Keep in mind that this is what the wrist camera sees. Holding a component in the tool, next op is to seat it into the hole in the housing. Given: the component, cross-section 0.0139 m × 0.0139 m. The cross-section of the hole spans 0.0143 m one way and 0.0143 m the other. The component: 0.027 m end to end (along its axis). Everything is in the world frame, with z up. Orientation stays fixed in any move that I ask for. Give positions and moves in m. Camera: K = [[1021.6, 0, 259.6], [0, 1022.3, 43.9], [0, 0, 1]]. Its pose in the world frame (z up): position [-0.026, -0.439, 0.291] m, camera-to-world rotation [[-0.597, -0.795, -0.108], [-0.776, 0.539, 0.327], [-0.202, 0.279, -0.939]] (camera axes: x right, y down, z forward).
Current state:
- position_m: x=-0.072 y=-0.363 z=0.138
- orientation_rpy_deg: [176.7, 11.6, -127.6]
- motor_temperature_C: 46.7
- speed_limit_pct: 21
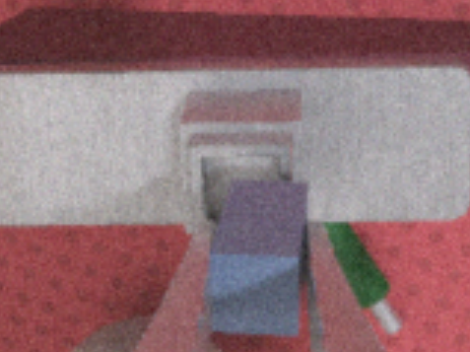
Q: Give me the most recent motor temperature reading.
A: 46.7 C
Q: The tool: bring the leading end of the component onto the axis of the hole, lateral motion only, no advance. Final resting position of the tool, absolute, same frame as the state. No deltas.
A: x=-0.069 y=-0.358 z=0.139
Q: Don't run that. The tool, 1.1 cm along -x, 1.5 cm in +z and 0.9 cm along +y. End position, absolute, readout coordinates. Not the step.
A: x=-0.083 y=-0.354 z=0.153
